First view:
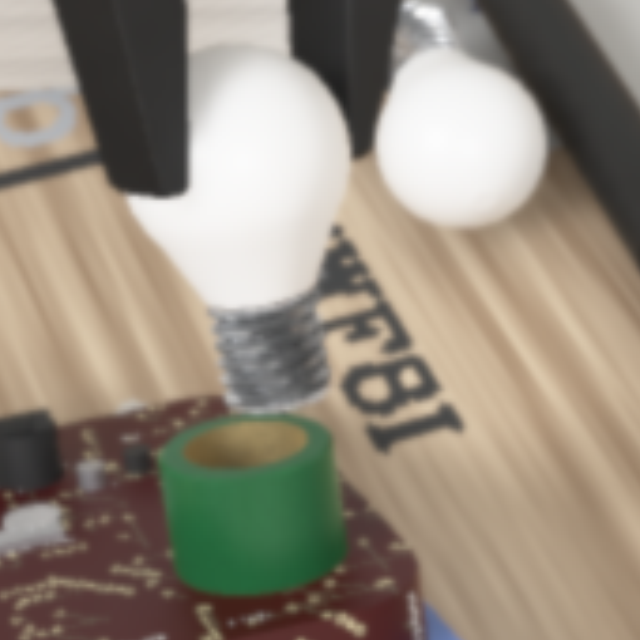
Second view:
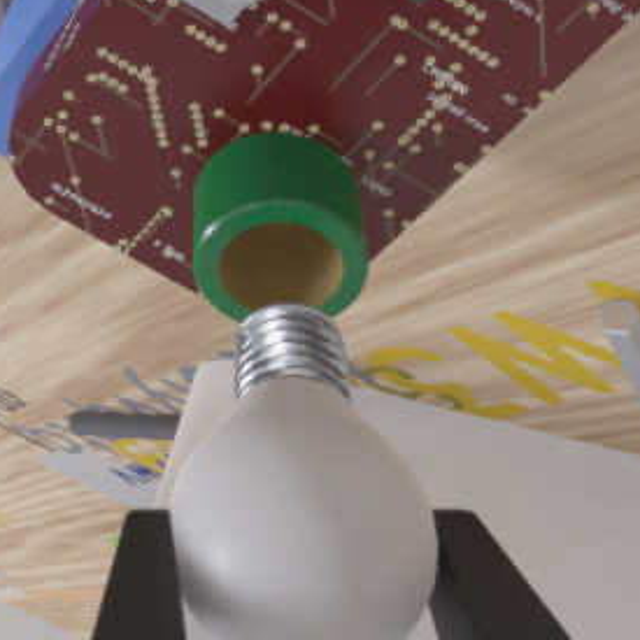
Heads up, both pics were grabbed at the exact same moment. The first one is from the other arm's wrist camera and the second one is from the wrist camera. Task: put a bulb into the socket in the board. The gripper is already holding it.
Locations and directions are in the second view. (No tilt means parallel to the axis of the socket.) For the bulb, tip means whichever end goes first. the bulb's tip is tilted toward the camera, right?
no
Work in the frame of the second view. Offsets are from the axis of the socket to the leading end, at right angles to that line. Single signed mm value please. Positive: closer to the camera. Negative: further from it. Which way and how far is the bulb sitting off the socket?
-5.2
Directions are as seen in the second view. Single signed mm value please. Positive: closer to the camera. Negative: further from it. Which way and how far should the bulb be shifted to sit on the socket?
5.2
